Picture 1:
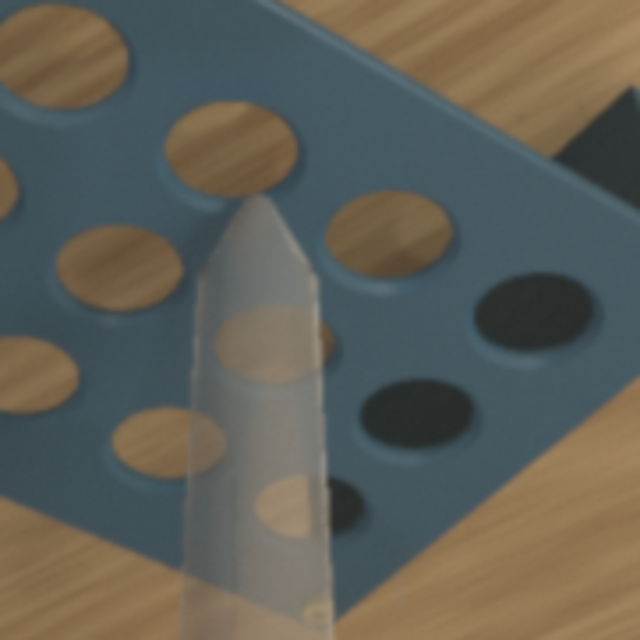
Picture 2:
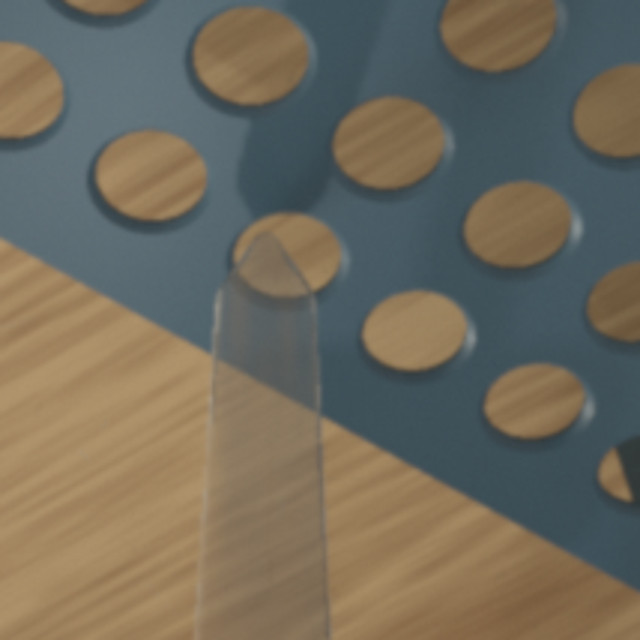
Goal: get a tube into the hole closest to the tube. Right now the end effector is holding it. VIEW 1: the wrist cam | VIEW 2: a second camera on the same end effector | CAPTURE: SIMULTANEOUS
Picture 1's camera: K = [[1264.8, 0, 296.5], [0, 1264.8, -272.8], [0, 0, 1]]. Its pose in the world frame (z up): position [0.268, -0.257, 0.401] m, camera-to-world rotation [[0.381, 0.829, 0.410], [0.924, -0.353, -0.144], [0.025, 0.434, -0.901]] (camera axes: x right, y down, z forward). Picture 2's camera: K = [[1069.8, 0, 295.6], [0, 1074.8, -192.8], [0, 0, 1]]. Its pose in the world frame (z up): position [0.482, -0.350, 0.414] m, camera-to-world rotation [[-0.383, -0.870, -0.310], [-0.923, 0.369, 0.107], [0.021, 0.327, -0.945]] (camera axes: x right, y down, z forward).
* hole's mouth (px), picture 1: (230, 158)
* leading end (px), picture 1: (257, 205)
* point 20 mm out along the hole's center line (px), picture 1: (226, 295)
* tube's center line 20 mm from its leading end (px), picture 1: (257, 346)
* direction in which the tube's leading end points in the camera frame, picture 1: [-0.03, -0.43, 0.90]
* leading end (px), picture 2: (266, 240)
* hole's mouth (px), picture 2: (287, 262)
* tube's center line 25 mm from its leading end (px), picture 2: (265, 382)
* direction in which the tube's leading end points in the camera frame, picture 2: [-0.02, -0.33, 0.94]
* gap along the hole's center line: 1.9 mm
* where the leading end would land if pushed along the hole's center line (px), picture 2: (266, 231)
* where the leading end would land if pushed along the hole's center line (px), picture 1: (257, 193)
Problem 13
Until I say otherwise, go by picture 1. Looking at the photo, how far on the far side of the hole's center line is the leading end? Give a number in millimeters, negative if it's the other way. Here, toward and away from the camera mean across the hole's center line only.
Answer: +5.7
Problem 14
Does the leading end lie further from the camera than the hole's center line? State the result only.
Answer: yes
